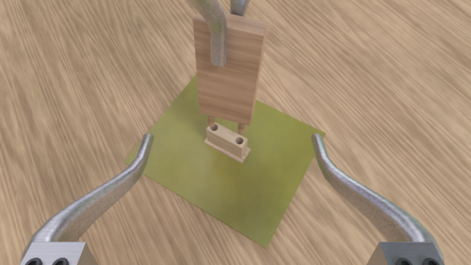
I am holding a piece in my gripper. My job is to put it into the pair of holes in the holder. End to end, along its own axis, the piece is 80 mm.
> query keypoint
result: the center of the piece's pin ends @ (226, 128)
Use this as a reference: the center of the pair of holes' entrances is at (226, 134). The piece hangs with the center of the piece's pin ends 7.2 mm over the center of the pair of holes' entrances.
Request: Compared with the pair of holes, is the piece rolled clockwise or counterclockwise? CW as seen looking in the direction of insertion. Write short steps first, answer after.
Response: Across its leading end, its midline runs from (208, 123) to (244, 133)
Matched to the pair of holes, that would run from (210, 120) to (242, 136)
So it's rolled about 15° counterclockwise
So: counterclockwise
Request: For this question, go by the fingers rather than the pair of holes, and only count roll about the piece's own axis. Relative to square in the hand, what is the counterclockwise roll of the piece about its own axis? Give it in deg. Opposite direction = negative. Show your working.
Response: Across its leading end, its midline runs from (208, 123) to (244, 133)
Square in the fingers, that would run from (210, 120) to (242, 136)
So it's rolled about 15° counterclockwise
So: 15
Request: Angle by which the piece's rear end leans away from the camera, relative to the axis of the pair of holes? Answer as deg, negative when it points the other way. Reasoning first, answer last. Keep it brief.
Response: Leading end at (226, 128)
50 mm back along its center line: (228, 71)
If it were straight, that would be at (223, 77)
The difference has a component of 6.0 px away from the camera
At about 1.6 px/mm, that's 6.0 / 1.6 = 3.8 mm
Its rear end leans asin(3.8 / 50) = 4° that way, so its leading end points toward the camera
So: 4
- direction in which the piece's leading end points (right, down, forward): [-0.04, 0.54, 0.84]
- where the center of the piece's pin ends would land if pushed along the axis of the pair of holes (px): (226, 134)
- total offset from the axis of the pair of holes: 0.3 mm
